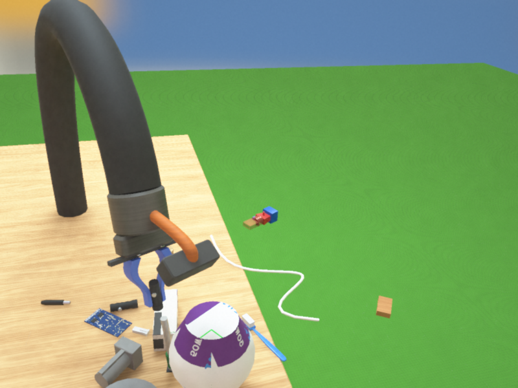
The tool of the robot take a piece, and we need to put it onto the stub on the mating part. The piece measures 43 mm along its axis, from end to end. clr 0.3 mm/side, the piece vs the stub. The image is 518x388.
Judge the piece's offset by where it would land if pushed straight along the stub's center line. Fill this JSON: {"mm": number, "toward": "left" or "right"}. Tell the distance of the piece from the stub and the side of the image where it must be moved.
{"mm": 4.6, "toward": "right"}
